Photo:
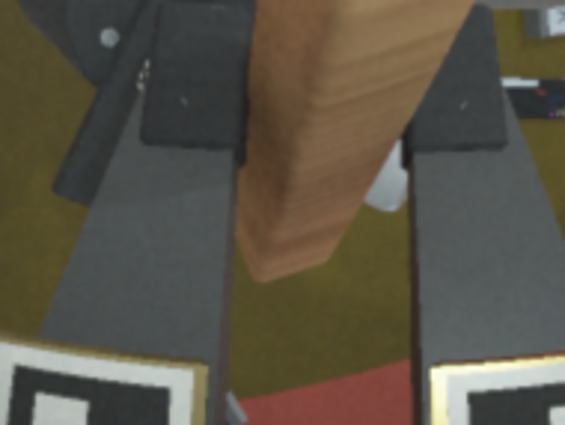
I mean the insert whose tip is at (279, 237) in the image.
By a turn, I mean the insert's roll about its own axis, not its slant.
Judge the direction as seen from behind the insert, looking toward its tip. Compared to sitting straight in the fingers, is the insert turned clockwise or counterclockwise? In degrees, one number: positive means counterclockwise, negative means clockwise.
24
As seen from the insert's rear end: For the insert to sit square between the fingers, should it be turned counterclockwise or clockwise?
clockwise
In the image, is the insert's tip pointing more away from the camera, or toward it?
away
